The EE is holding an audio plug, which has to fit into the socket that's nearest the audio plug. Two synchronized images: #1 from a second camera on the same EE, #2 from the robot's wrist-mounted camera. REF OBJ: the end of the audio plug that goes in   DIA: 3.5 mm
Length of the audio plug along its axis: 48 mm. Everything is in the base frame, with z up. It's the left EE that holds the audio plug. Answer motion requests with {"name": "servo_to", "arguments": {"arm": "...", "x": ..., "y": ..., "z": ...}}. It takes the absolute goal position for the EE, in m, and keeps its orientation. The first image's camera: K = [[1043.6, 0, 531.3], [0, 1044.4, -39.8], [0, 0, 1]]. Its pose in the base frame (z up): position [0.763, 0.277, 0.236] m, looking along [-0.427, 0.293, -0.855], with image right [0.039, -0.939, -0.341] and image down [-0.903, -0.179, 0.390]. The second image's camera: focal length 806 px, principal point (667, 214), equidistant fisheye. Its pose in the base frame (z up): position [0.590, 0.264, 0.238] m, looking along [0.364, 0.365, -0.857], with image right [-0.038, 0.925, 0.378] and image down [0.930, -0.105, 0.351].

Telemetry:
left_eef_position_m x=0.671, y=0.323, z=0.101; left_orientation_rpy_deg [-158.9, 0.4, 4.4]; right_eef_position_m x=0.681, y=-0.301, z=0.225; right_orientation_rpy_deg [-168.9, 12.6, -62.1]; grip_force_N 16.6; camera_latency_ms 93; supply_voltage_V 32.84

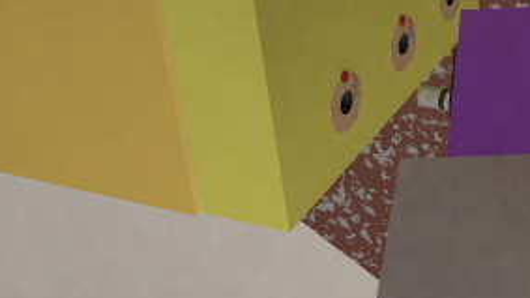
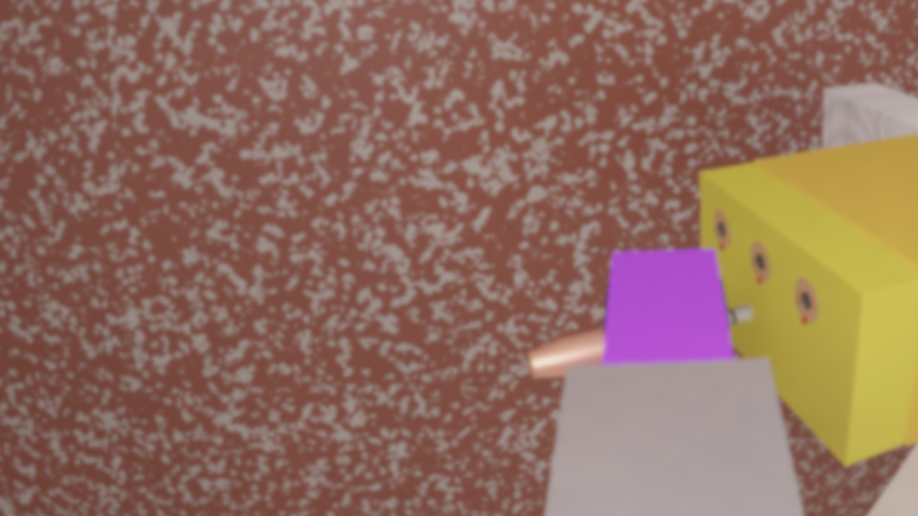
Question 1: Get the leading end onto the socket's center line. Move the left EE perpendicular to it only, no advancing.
{"name": "servo_to", "arguments": {"arm": "left", "x": 0.669, "y": 0.323, "z": 0.104}}
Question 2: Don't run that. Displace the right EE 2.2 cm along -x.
{"name": "servo_to", "arguments": {"arm": "right", "x": 0.659, "y": -0.301, "z": 0.225}}
